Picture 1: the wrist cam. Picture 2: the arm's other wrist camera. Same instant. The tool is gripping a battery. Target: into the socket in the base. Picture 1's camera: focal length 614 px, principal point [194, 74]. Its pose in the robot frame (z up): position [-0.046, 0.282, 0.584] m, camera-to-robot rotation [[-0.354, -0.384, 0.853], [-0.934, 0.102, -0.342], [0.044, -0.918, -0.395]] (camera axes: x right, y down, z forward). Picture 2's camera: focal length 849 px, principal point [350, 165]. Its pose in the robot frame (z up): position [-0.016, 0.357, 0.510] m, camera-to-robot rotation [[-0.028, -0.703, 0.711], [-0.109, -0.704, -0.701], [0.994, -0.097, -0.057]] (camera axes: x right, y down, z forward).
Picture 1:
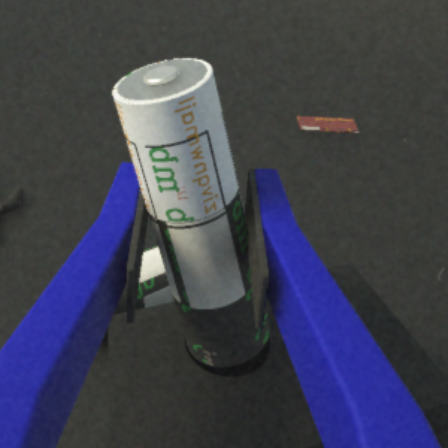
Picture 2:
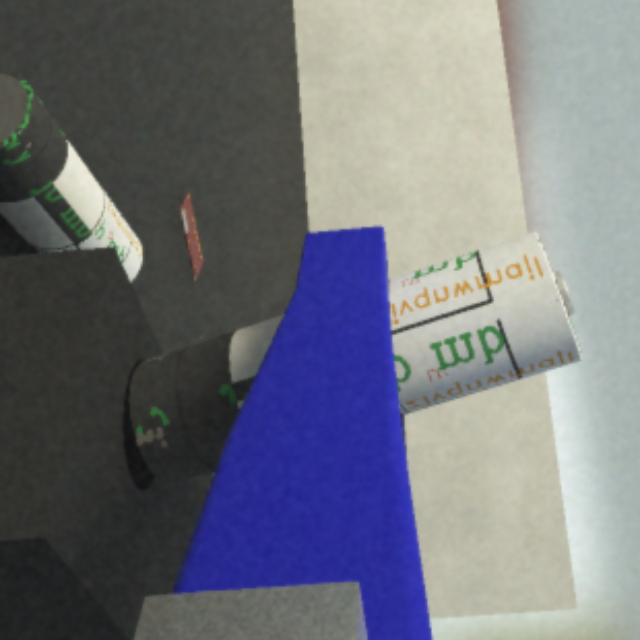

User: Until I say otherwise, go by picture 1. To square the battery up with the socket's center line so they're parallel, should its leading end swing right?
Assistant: no
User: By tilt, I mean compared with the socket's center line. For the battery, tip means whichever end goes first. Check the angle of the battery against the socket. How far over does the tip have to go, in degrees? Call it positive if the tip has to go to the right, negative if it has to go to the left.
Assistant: -14.9°
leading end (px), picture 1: [228, 332]
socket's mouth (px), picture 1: [227, 340]
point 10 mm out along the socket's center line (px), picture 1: [230, 309]
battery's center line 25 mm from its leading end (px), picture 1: [207, 252]
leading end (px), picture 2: [159, 422]
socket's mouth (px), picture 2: [144, 423]
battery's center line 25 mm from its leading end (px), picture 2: [295, 378]
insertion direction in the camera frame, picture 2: [-0.99, 0.10, 0.06]
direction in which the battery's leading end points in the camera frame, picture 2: [-0.93, 0.33, 0.15]
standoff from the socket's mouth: 2.6 mm
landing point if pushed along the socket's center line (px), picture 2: [144, 423]
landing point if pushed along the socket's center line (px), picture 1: [227, 340]
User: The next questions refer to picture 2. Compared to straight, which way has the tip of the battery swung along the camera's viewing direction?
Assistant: Away from the camera
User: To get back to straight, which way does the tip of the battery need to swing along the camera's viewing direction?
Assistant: Toward the camera
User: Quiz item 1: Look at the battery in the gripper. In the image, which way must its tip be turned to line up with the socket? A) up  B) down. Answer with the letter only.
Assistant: A
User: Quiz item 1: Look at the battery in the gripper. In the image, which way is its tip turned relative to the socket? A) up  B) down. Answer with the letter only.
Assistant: B
